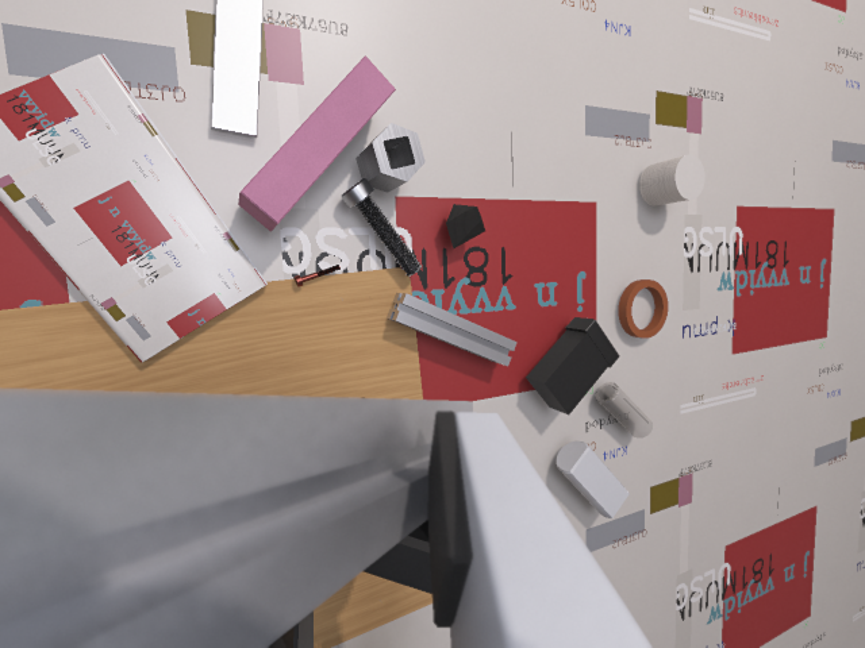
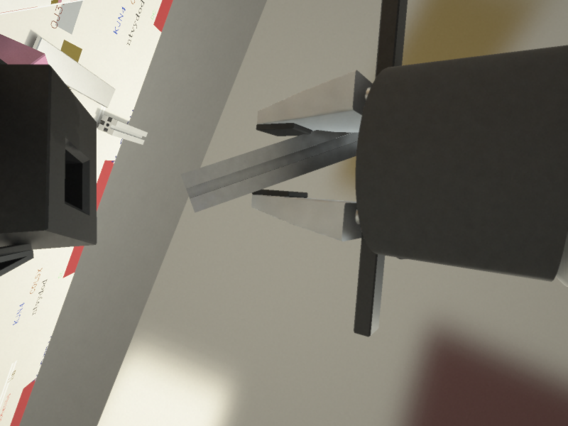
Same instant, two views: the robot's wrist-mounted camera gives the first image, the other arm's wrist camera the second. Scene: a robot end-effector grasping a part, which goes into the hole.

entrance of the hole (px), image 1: (409, 505)
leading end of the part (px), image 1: (434, 439)
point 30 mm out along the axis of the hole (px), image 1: (397, 555)
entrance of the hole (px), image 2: (78, 179)
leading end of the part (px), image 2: (187, 193)
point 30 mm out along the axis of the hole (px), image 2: (176, 174)
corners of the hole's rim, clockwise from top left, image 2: (67, 145), (88, 162), (87, 209), (67, 198)
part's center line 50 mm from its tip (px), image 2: (304, 154)
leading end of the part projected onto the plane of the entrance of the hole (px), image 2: (102, 198)
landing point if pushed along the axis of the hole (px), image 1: (437, 419)

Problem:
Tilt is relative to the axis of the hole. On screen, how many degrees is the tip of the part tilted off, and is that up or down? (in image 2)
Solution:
16°, down

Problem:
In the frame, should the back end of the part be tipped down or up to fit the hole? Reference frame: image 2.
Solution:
down

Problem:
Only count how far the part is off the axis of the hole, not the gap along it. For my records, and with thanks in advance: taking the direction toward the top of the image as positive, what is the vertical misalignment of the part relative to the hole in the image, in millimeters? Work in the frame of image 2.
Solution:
-7 mm

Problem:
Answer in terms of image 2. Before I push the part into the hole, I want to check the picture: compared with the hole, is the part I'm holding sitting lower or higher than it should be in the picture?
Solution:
lower

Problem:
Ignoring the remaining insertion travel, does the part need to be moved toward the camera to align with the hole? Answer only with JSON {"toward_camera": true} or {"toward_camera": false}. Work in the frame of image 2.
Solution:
{"toward_camera": true}

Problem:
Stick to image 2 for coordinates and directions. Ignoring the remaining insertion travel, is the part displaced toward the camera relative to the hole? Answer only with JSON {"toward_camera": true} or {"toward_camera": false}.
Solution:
{"toward_camera": false}

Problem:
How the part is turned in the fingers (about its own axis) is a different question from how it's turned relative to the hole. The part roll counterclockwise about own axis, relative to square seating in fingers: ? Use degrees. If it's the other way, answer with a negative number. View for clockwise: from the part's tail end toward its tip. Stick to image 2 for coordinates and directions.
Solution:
-1

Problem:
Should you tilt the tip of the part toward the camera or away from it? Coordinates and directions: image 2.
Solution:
away

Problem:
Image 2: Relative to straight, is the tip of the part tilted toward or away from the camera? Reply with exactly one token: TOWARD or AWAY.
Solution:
TOWARD

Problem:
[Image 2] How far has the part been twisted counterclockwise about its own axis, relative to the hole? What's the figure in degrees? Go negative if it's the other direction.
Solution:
15

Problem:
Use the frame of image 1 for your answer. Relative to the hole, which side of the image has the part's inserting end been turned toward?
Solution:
Right
